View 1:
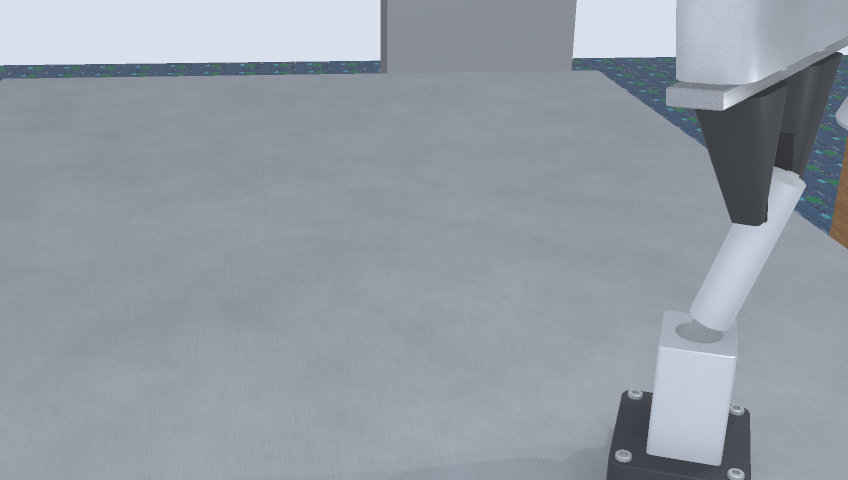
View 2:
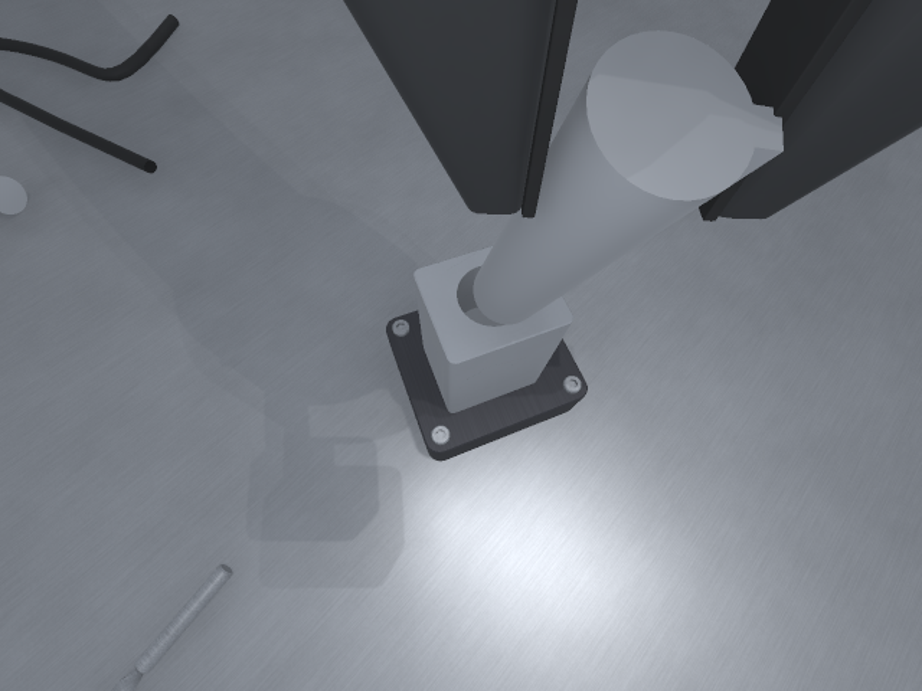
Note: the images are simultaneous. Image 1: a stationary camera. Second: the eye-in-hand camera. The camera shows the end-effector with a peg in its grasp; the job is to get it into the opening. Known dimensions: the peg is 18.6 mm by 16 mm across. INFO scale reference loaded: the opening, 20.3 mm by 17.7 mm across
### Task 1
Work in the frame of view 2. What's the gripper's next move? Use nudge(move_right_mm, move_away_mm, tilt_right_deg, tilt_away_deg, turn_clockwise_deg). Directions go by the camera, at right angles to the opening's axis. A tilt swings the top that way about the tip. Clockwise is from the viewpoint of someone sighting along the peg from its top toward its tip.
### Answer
nudge(-3.2, 1.6, -9, 15, -23)
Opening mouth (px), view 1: (699,332)
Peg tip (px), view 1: (709,318)
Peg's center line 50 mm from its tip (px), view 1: (770,203)
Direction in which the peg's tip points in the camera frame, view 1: [-0.31, 0.84, 0.44]
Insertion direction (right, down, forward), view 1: [-0.02, 0.92, 0.38]
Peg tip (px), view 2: (506,290)
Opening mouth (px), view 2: (492,294)
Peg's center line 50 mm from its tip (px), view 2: (612,178)
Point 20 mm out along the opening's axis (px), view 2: (502,243)
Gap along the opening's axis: 5.5 mm
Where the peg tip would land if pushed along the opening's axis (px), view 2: (504,302)
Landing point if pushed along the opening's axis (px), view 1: (707,331)
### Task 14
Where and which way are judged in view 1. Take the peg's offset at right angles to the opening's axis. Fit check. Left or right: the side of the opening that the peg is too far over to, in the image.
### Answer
Right
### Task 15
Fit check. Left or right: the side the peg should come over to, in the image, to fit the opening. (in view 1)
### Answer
Left
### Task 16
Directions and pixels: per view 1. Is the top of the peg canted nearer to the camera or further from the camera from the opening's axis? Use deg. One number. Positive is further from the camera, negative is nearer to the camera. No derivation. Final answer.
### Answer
-0.2
